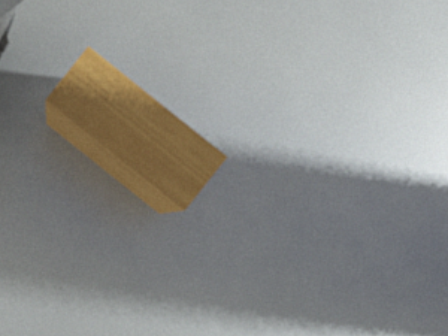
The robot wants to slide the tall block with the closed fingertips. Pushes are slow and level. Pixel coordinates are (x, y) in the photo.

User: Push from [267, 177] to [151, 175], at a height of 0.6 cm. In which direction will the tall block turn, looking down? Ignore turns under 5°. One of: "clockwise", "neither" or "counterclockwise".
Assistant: clockwise
